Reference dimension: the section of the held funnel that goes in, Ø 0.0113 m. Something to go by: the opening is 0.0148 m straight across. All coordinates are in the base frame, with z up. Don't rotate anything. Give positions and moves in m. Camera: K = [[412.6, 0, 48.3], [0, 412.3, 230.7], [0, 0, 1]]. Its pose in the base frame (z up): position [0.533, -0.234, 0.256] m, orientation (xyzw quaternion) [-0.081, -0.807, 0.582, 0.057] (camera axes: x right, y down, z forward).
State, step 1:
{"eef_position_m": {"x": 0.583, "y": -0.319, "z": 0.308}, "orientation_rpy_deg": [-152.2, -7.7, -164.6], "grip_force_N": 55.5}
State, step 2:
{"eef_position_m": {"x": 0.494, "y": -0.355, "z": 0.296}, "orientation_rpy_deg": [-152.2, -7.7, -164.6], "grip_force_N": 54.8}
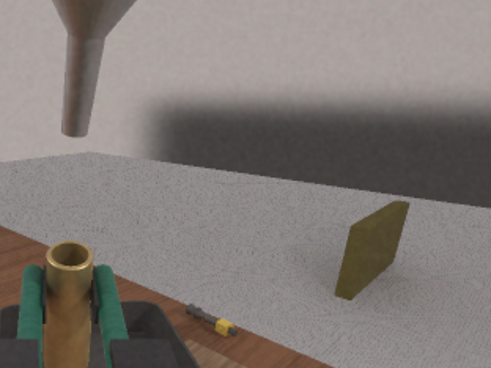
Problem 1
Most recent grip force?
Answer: 54.8 N

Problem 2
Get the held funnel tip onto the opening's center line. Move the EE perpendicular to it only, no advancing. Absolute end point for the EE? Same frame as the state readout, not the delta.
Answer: {"x": 0.496, "y": -0.349, "z": 0.294}
